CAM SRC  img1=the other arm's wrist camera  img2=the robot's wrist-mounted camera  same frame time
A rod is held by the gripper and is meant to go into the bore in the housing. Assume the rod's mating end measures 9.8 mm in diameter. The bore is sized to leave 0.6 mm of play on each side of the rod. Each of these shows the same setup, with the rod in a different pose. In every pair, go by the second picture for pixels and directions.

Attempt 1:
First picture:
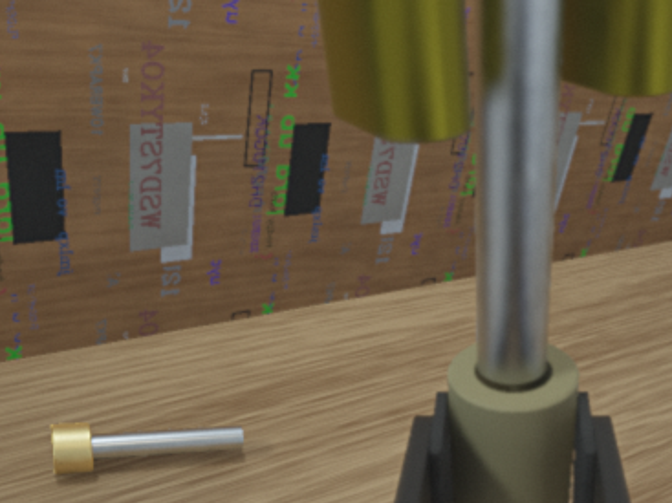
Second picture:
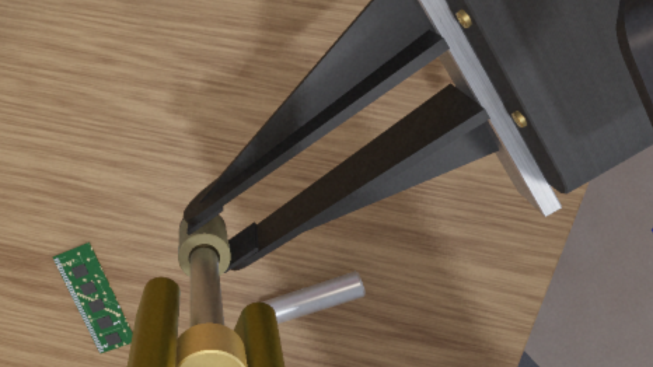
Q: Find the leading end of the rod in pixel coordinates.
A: (203, 260)

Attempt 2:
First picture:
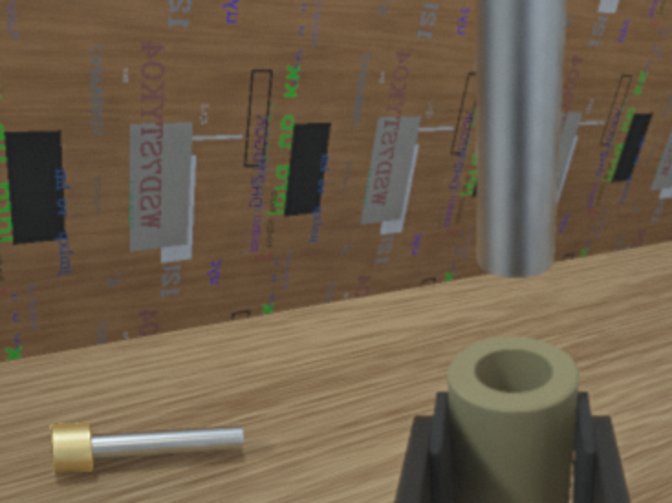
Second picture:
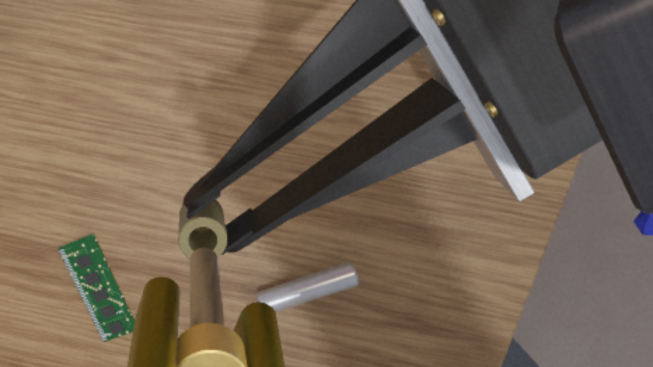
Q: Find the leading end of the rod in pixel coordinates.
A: (203, 260)
